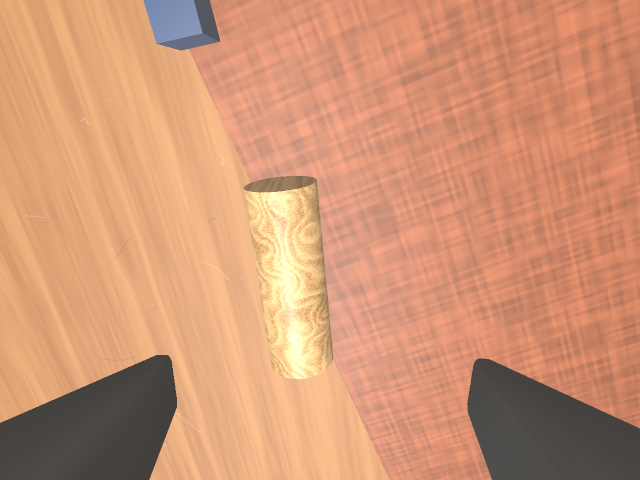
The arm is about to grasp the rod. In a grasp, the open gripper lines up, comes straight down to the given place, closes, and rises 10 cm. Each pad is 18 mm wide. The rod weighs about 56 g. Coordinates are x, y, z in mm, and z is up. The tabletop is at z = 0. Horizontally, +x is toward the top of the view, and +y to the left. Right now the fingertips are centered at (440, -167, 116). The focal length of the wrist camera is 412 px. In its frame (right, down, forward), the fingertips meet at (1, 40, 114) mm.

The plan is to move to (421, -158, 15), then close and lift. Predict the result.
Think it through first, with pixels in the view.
Open fingertips: (227, 284) and (383, 285)
Their height above the table: 15 mm
Way in: clear.
The fingers overlap it by 20 mm from their tips.
Width at the pads: 36 mm
Once gripped, the pads press on it head-on.
Weight: about 56 g
Center of mass: (292, 277), 5 mm horizontally from the middle of where it's gripped
The pads can hold that.
Answer: It's held firmly, and lifts cleanly.

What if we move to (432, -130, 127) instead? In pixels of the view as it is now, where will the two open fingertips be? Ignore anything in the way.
(20, 433) and (336, 438)

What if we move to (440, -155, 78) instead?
(177, 312) and (401, 315)
